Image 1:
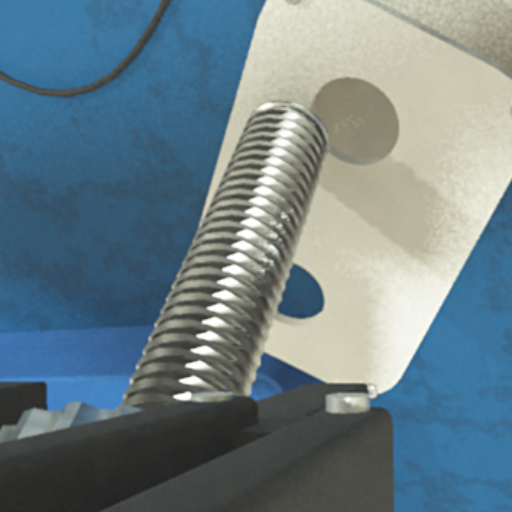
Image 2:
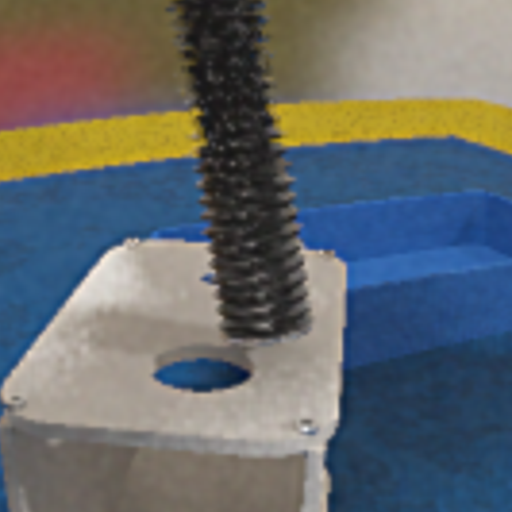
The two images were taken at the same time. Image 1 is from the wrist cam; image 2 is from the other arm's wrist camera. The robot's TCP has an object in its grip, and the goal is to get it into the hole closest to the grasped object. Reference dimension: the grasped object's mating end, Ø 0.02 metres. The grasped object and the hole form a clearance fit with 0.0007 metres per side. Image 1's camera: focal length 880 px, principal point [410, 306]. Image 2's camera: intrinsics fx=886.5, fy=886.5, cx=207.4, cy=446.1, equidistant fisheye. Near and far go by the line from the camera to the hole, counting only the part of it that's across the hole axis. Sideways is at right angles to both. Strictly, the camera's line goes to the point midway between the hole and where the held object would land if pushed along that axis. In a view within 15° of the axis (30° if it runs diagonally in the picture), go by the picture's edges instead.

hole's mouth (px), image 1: [354, 122]
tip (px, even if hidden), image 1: [288, 135]
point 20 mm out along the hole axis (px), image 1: [324, 161]
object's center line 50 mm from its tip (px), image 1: [228, 291]
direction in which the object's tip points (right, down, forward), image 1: [0.13, -0.72, 0.68]
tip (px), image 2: [267, 333]
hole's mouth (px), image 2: [202, 367]
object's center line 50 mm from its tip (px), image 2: [230, 89]
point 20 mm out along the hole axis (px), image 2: [202, 273]
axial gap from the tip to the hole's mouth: 0.0048 m
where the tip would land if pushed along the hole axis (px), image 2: [266, 354]
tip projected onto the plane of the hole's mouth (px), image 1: [296, 126]

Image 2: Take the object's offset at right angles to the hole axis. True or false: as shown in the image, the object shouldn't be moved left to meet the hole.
False

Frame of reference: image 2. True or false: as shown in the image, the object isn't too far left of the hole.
True

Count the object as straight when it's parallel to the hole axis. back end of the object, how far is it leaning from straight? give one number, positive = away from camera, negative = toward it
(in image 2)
+8°

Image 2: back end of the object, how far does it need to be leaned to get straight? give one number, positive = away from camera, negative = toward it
-8°

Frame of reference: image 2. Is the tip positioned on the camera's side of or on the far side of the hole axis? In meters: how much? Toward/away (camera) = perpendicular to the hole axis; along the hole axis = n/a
far side, 0.0064 m

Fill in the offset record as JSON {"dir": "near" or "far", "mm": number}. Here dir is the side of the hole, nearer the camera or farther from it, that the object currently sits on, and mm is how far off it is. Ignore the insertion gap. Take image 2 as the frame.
{"dir": "far", "mm": 6.4}

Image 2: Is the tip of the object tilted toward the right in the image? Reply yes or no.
yes

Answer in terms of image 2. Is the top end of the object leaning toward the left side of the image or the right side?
Left side

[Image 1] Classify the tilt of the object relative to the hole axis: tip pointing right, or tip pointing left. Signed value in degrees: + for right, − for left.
-12

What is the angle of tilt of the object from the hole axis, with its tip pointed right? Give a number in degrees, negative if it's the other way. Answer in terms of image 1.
-12

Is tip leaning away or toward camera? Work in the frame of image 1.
toward

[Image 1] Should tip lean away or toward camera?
away
